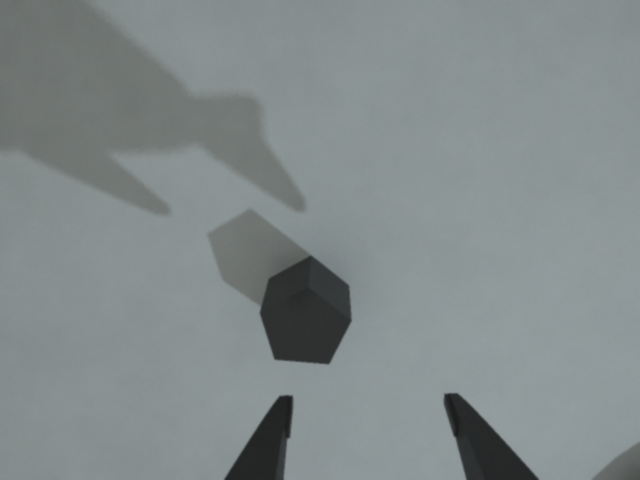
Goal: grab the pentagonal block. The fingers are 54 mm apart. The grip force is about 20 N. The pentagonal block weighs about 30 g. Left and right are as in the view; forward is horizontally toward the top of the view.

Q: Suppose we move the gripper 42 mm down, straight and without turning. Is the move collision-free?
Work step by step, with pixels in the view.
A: Path of the gripper's tip: (368, 398) to (361, 335)
Height above the table: 69 mm to 27 mm
After 37 mm, a finger hits the pentagonal block at (296, 338).
Answer: No.

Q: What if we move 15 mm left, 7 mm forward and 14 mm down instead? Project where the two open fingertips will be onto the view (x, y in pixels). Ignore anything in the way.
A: (256, 358) and (397, 356)
